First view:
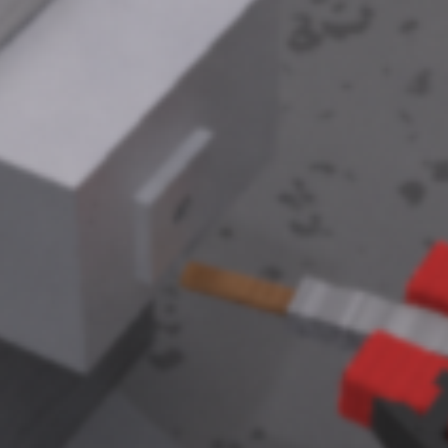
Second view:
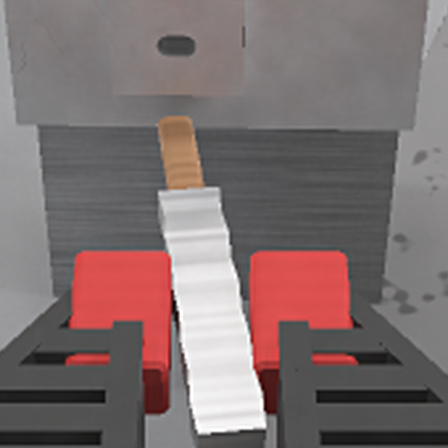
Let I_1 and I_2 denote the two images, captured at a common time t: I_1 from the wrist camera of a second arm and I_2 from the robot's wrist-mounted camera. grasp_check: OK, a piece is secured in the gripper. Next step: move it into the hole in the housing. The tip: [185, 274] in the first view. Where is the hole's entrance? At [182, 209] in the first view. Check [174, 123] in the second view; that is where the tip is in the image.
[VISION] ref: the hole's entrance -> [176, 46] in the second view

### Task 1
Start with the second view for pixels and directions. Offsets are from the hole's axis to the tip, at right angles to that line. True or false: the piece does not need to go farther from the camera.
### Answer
True
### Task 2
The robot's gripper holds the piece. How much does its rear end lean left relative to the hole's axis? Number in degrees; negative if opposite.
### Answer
-8.4
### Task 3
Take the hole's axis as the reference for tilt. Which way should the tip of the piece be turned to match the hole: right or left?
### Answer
Right
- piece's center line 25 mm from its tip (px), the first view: [394, 332]
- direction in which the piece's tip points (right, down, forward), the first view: [-0.93, -0.26, 0.28]
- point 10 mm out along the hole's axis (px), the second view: [172, 103]
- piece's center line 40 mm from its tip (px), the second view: [224, 402]
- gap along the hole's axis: 0 mm
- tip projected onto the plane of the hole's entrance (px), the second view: [174, 121]
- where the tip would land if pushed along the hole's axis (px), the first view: [182, 272]
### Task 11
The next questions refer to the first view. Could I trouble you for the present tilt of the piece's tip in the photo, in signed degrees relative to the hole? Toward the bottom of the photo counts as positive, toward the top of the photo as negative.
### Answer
+6.3°
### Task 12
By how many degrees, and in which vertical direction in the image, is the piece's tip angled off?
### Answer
6.3° down
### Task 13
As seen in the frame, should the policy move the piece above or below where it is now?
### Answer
Above
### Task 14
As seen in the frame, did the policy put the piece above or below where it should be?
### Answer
Below
